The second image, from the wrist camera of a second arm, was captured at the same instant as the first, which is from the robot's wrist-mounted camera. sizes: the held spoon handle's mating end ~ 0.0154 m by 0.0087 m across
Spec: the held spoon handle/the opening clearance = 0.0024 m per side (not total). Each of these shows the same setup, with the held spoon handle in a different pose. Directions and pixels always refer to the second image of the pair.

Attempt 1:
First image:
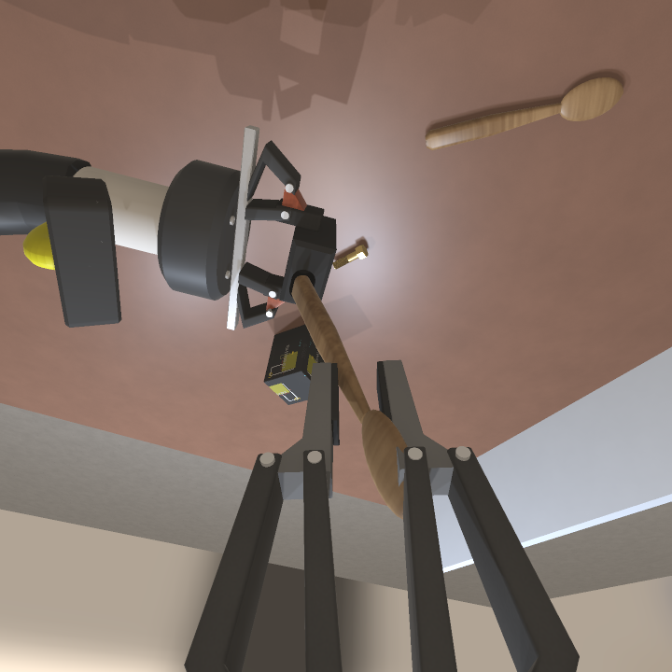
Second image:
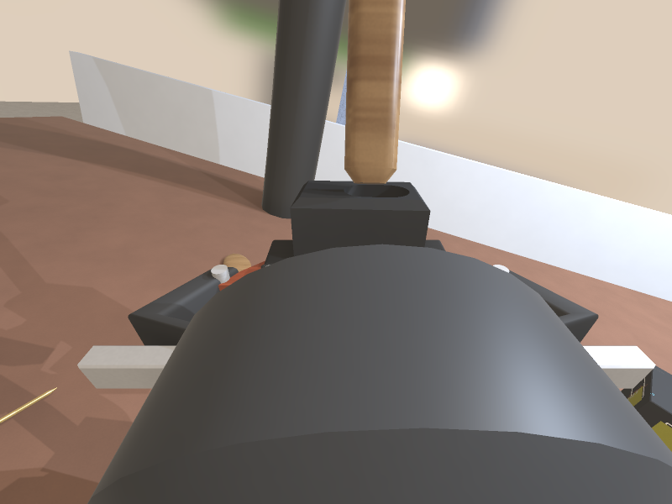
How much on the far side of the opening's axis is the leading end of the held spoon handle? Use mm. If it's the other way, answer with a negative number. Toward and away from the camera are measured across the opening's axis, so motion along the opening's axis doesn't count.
-3
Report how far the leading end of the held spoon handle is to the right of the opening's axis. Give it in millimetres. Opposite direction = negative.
-2

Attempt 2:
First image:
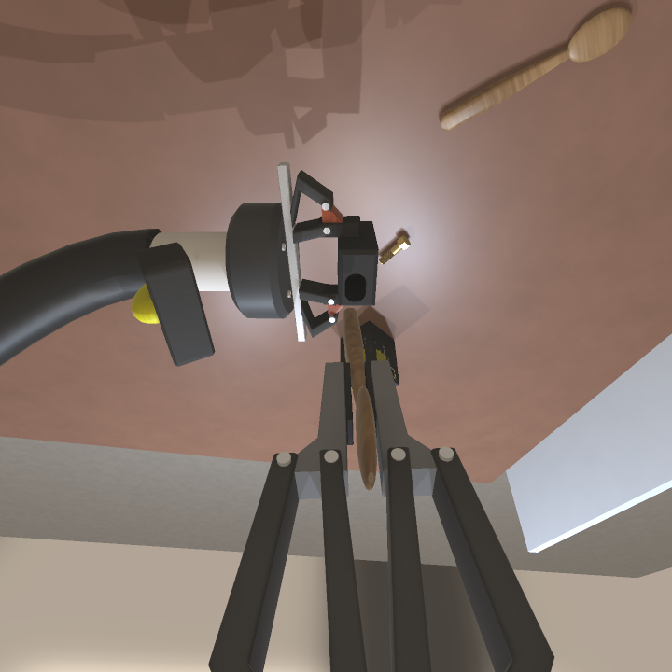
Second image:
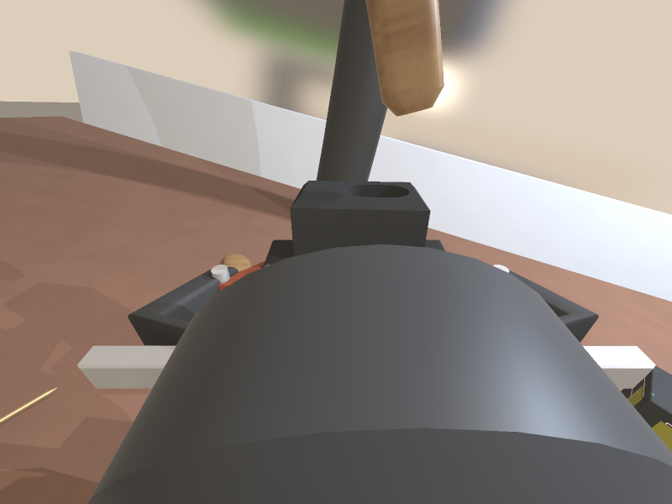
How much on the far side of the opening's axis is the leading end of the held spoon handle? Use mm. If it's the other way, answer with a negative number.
-3
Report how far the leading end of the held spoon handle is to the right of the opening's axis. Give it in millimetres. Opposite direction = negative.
8
